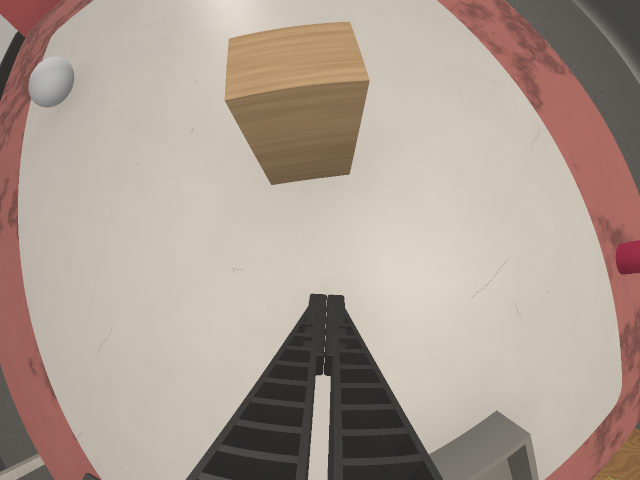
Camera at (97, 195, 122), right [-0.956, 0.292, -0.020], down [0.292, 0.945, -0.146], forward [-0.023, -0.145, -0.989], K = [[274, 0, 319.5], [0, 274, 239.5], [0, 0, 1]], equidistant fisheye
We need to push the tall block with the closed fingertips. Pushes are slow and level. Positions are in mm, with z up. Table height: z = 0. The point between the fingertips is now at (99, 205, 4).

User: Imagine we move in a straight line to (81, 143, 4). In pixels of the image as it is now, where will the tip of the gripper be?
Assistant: (323, 161)

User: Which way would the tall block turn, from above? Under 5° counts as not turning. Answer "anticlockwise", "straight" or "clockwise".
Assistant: anticlockwise
